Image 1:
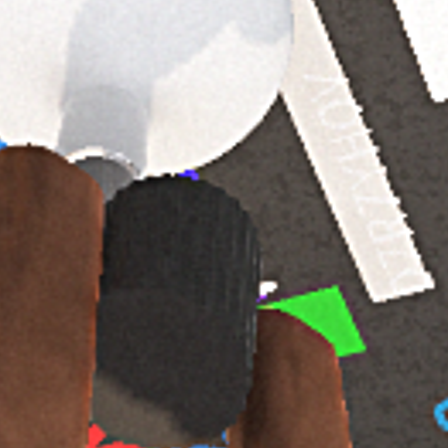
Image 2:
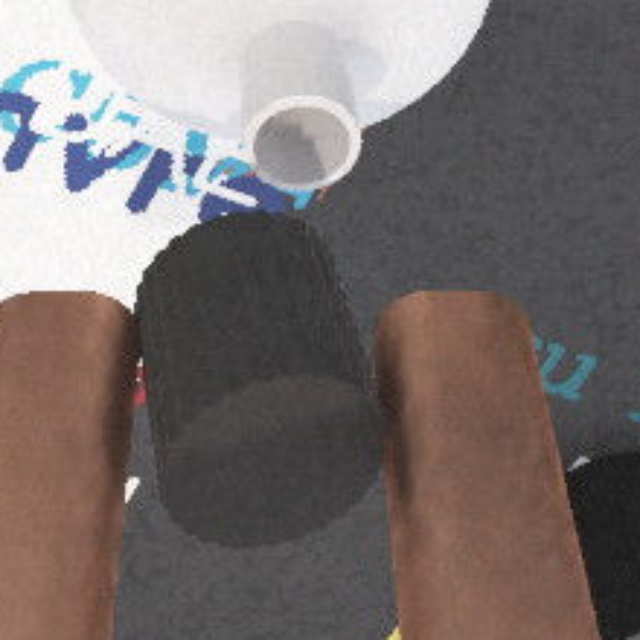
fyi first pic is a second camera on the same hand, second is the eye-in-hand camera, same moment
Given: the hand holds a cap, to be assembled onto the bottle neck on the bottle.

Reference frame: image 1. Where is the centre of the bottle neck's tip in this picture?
(96, 187)
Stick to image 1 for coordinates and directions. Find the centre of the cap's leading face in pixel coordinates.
(178, 247)
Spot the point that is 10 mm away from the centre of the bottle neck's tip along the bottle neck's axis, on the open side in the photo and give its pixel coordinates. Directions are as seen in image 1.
(87, 254)
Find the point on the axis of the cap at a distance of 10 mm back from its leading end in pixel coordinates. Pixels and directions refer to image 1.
(164, 315)
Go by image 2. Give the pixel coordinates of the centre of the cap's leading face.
(236, 291)
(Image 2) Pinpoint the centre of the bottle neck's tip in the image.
(302, 145)
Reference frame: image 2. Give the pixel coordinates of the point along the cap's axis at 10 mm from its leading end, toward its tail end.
(258, 386)
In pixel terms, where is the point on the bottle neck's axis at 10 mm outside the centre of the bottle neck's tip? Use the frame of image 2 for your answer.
(310, 225)
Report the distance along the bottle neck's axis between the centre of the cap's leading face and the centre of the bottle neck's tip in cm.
0.98 cm
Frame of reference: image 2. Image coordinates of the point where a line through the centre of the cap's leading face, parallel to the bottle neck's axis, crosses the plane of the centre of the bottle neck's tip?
(233, 210)
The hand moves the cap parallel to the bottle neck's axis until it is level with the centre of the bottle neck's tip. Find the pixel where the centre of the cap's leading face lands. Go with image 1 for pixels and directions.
(180, 182)
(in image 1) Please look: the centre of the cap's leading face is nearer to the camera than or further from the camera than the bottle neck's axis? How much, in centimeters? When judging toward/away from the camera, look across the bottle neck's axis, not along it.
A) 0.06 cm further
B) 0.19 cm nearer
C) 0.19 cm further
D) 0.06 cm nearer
B
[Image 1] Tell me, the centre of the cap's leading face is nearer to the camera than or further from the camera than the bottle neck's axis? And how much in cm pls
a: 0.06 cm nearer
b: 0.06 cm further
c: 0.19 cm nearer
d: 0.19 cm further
c
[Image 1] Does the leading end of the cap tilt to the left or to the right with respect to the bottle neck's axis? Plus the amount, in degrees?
Right, 7 deg
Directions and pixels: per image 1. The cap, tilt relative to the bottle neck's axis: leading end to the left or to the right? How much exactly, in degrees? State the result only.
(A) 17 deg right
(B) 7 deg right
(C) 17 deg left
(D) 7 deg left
B
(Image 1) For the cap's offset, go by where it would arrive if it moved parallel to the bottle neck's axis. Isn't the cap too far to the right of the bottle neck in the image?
Yes
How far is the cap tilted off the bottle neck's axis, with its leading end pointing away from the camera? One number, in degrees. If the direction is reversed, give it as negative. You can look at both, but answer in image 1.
+6
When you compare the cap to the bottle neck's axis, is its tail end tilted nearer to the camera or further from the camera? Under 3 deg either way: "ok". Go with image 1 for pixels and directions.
Nearer
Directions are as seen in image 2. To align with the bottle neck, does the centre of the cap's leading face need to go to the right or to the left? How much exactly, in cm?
Right, 0.71 cm
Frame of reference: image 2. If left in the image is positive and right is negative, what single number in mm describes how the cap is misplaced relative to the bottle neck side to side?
+7.1 mm
